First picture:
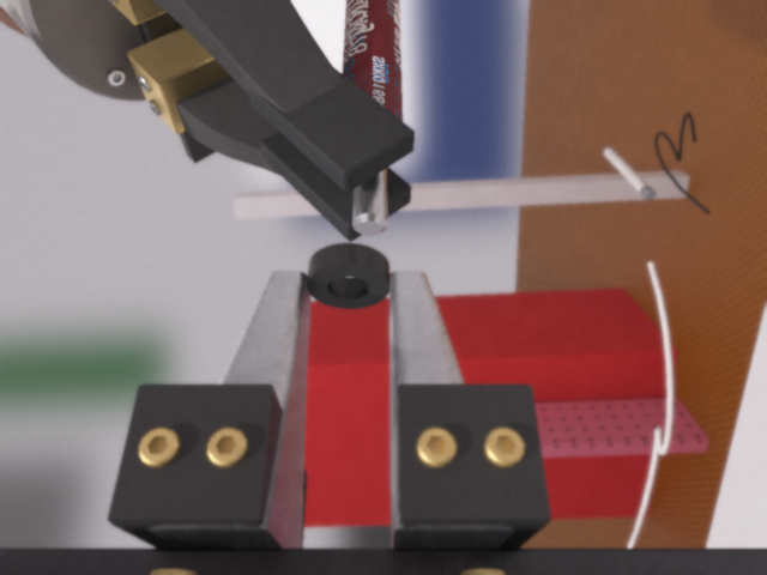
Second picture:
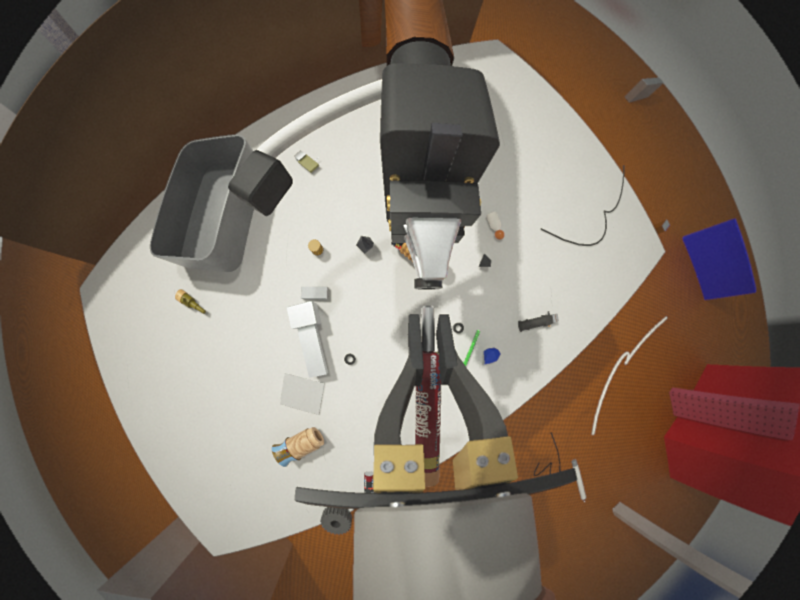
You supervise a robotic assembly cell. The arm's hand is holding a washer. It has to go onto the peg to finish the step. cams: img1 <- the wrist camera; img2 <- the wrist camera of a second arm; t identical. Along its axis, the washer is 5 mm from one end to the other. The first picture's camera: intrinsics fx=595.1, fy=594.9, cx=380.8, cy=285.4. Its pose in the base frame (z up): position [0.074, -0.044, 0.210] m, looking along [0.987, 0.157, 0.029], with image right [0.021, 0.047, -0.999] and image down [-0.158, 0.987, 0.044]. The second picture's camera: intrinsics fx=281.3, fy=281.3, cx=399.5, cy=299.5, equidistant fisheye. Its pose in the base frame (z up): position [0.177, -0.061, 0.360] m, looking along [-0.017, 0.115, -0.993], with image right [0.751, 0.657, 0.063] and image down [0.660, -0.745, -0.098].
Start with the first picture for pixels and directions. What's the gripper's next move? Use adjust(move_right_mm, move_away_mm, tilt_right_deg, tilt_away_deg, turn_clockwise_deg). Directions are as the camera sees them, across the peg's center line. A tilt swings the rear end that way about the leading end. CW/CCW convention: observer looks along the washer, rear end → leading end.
adjust(3.6, 0.0, 0, 0, 0)
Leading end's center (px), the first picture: [349, 265]
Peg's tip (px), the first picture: [369, 228]
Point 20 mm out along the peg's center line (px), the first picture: [368, 320]
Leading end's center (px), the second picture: [428, 288]
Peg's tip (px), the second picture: [428, 305]
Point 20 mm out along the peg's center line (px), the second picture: [427, 268]
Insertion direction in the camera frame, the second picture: [0.01, 1.00, -0.08]
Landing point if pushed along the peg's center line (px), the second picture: [428, 305]
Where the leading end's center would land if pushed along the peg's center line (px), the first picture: [350, 228]
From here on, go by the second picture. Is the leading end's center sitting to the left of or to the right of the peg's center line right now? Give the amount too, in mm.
0 mm
